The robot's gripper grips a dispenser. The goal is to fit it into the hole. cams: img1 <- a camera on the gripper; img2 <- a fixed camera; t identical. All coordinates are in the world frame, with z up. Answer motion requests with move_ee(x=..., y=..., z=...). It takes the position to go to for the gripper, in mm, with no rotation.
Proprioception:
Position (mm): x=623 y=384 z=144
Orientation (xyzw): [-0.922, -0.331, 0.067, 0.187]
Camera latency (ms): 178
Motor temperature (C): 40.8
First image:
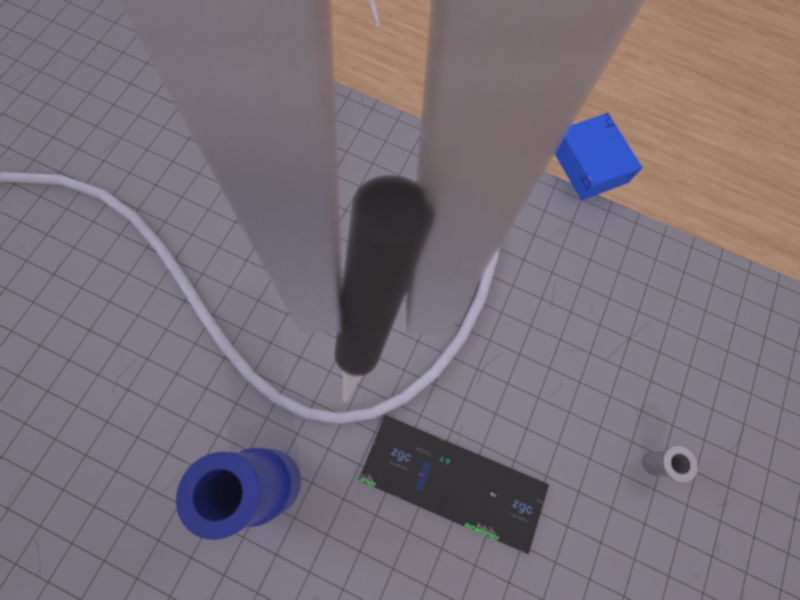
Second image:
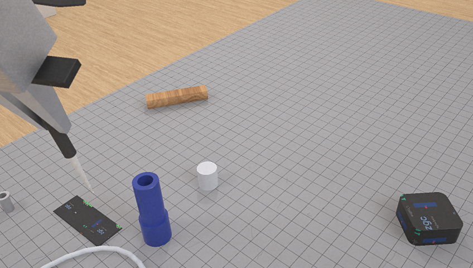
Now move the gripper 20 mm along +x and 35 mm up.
move_ee(x=643, y=384, z=179)
